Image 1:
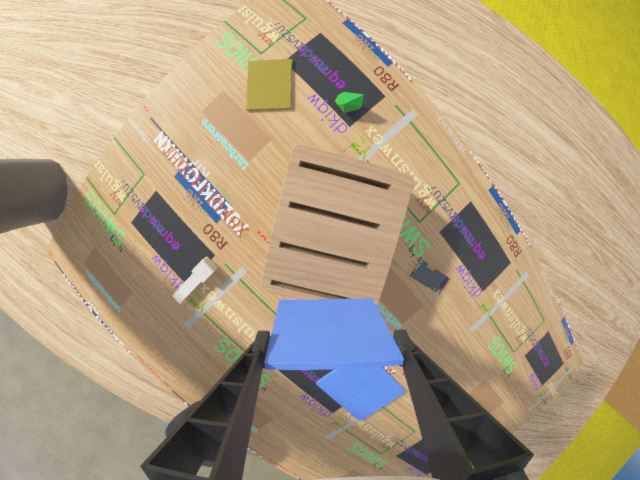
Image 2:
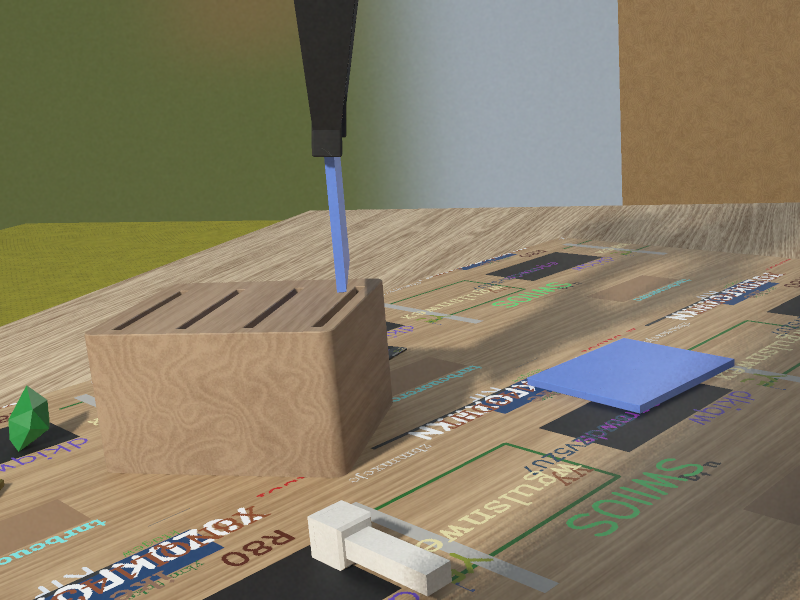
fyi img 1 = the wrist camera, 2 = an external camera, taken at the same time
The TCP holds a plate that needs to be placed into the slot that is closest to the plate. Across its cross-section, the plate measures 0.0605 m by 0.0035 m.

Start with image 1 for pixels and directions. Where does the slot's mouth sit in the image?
(314, 292)
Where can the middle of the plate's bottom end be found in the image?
(326, 301)
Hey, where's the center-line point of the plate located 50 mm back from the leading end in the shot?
(331, 339)
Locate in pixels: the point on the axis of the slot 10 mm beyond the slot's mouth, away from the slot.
(314, 298)
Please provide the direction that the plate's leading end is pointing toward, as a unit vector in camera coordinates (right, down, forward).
[-0.03, -0.19, 0.98]
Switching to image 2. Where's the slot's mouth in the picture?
(340, 304)
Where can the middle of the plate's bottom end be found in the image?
(343, 275)
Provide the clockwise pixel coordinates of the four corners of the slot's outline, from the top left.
(312, 326), (355, 286), (364, 286), (322, 326)
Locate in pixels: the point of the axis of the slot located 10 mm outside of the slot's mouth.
(337, 280)
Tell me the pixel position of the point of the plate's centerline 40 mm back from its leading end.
(334, 175)
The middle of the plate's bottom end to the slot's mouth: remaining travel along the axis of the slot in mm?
10 mm
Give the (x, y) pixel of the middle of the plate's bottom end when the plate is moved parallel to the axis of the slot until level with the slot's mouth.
(346, 299)
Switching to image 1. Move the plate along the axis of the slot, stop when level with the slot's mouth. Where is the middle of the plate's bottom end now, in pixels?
(325, 295)
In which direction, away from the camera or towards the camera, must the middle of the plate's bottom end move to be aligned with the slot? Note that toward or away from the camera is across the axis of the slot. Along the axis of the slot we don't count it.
Towards
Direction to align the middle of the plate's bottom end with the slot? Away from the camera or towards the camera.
Towards
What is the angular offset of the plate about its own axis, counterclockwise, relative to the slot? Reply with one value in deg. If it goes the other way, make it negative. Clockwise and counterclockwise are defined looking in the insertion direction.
+14
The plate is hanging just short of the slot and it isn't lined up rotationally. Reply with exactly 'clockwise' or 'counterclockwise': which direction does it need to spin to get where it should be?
clockwise
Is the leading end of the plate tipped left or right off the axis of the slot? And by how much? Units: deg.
Left, 1 degree
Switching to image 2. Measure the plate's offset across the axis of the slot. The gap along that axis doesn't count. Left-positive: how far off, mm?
-3 mm
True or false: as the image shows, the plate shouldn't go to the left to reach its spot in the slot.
False
